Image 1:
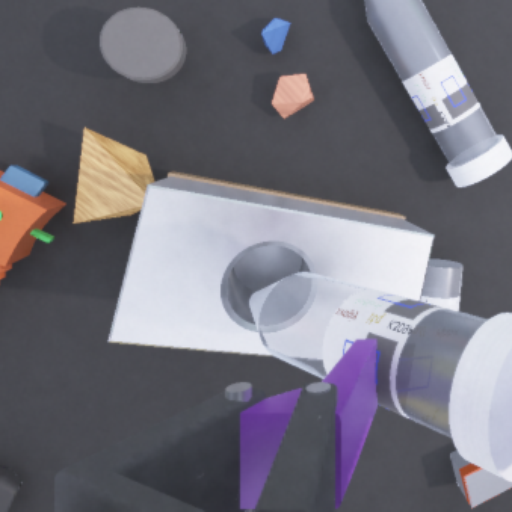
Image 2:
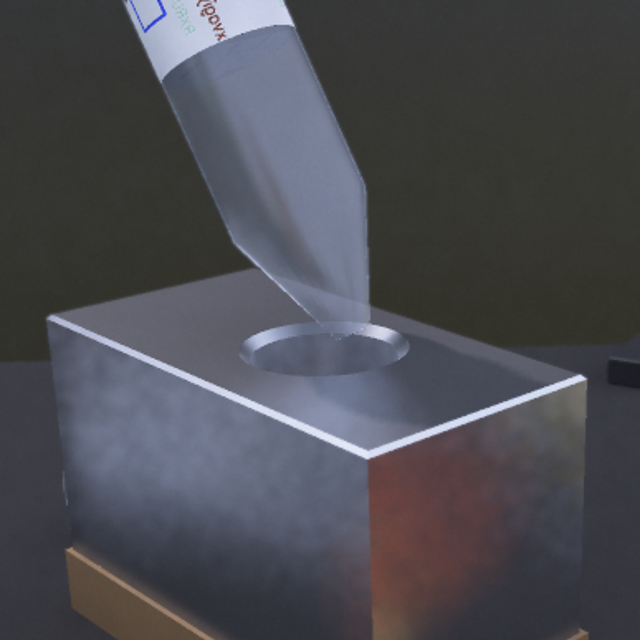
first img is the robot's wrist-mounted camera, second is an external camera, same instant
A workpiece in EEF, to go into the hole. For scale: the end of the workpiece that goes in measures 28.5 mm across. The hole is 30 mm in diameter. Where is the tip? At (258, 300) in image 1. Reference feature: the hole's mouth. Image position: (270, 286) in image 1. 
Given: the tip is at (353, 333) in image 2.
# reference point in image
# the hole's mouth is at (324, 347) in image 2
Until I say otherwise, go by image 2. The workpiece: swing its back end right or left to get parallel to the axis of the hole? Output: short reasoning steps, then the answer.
Tip at (353, 333)
50 mm back along its center line: (249, 102)
If it were straight, that would be at (344, 79)
The difference has a component of 98.4 px left
At about 5.23 px/mm, that's 98.4 / 5.23 = 18.8 mm
Its back end leans asin(18.8 / 50) = 22° that way, so its tip points right
Answer: right

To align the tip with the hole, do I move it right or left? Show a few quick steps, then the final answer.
Tip at (353, 333), hole at (324, 347)
Gap along the axis ≈ 2.5 mm
Pushed straight in, it lands at (354, 345)
Its miss has a component of 29.4 px right
Scale that way ≈ 5.01 px/mm
Offset = 29.4 / 5.01 = 5.9 mm
Answer: left

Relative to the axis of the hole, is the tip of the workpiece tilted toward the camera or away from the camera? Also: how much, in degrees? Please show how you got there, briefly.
If it were straight, the workpiece would be seen about 72° from end-on
It's seen about 91° from end-on
Its back end leans 91 - 72 = 19° away from the camera, so its tip points toward the camera
Answer: 19 degrees toward
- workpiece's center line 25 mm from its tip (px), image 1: (297, 314)
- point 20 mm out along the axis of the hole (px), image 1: (271, 300)
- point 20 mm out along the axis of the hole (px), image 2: (320, 250)
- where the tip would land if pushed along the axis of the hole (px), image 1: (258, 299)
